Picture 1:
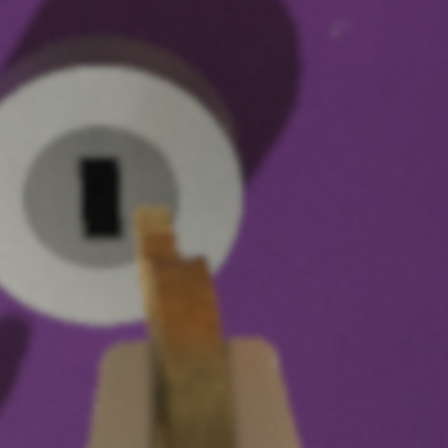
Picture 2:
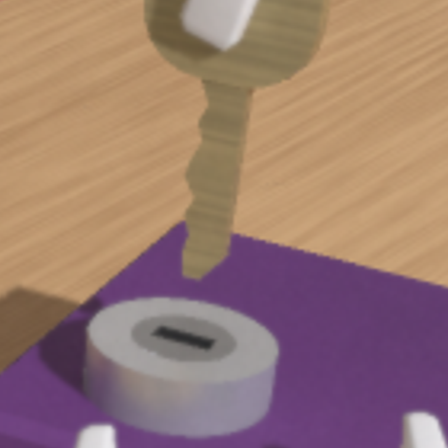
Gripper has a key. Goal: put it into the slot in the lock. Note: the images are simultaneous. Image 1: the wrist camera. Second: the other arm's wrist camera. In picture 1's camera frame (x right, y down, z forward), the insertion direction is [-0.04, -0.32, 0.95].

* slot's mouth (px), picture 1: (100, 198)
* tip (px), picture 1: (151, 218)
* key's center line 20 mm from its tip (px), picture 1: (171, 329)
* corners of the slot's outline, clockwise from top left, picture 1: (78, 157), (119, 155), (123, 239), (82, 240)
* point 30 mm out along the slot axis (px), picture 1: (94, 369)
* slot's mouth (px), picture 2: (184, 338)
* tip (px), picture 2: (194, 274)
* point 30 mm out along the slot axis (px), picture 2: (216, 103)
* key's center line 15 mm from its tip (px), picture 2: (212, 157)
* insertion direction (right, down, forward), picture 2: [-0.15, 0.93, 0.33]
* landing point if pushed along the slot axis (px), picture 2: (187, 323)
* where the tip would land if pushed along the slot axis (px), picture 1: (151, 184)
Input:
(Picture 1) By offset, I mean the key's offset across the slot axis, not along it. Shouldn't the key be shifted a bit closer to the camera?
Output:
No
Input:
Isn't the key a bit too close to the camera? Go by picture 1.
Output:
Yes
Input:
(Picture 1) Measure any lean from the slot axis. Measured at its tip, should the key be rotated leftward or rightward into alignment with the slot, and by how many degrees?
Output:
Rightward, 4°
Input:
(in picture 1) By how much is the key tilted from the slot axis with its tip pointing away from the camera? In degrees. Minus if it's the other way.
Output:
1
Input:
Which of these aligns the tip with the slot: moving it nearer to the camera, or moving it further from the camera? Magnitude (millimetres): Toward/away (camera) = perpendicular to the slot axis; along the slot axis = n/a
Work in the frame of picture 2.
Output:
4 mm nearer
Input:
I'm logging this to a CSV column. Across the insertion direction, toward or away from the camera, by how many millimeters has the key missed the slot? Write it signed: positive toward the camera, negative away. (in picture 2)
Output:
-4
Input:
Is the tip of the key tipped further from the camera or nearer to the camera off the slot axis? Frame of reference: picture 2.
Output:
nearer
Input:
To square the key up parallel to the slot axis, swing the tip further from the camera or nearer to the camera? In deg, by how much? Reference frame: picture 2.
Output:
4 degrees further
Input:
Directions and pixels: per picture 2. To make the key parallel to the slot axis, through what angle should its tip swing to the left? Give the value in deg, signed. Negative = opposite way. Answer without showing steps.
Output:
-1
